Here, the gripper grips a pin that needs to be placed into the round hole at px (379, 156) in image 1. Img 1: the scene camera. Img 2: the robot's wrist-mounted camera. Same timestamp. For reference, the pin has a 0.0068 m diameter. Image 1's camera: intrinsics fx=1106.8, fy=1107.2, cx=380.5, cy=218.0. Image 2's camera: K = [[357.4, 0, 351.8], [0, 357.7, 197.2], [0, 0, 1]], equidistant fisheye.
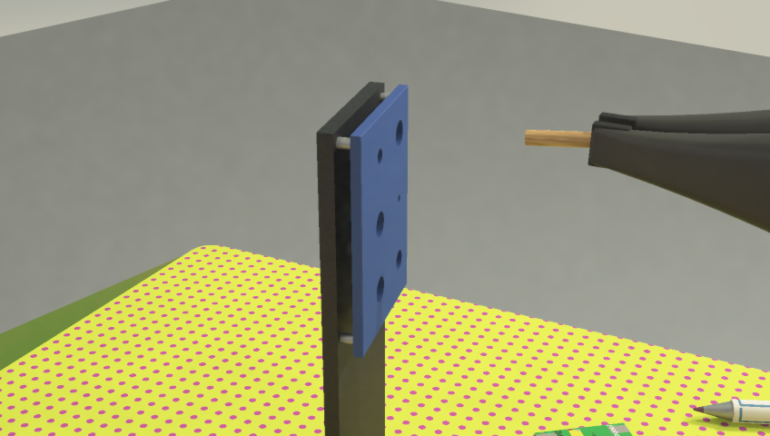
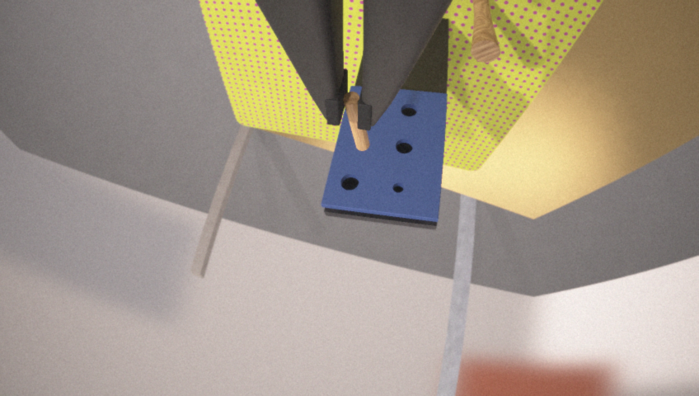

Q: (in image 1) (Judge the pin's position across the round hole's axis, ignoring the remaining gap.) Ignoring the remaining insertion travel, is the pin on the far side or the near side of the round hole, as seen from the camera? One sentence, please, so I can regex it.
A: It is on the far side.
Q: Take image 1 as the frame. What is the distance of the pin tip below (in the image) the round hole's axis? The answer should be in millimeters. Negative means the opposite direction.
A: -13.9
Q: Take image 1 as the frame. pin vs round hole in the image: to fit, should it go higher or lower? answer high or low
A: low
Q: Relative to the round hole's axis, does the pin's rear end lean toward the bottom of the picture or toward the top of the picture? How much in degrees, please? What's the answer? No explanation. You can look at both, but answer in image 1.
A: 3 deg up
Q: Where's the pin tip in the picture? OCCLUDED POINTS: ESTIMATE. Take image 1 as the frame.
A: (526, 137)
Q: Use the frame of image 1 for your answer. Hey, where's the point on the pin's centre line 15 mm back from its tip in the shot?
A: (561, 138)
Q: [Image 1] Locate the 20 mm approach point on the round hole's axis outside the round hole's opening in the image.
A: (424, 160)
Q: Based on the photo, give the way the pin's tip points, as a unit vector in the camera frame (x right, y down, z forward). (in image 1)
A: [-0.97, -0.05, 0.25]
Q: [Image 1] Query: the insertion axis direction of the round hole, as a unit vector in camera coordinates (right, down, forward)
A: [-0.96, -0.11, 0.26]
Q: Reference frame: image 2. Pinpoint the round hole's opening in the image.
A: (398, 187)
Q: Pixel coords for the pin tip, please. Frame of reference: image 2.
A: (362, 144)
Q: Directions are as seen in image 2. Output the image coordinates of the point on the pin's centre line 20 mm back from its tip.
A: (357, 122)
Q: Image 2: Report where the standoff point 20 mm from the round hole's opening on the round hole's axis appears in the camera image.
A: (398, 172)
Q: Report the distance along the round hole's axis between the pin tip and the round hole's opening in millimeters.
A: 60.8 mm
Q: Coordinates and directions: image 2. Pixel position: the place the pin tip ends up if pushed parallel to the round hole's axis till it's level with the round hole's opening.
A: (371, 197)
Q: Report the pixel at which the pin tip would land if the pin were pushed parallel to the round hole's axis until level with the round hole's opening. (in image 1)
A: (389, 125)
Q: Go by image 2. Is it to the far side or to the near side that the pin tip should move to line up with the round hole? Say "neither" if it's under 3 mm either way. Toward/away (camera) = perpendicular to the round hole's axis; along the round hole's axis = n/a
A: Far side
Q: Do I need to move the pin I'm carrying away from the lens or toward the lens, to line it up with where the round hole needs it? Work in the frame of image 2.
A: I need to move it away from the lens.
